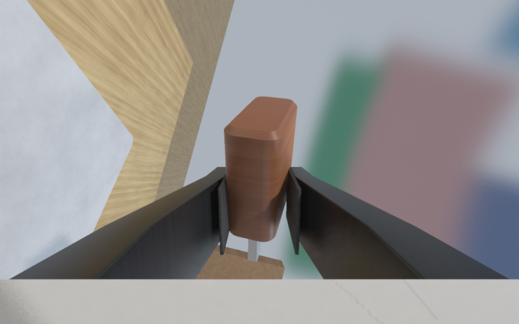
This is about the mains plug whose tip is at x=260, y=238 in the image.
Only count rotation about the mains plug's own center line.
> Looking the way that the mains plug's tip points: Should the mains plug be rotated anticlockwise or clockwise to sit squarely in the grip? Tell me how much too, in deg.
Anticlockwise, 16°
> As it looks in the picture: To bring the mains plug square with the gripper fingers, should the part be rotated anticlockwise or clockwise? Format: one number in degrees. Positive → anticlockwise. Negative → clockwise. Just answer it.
16
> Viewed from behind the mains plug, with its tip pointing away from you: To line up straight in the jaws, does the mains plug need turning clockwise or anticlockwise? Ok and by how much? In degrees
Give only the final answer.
Anticlockwise, 16°
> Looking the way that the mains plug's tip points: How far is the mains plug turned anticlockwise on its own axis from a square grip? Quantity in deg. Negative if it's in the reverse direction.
-16
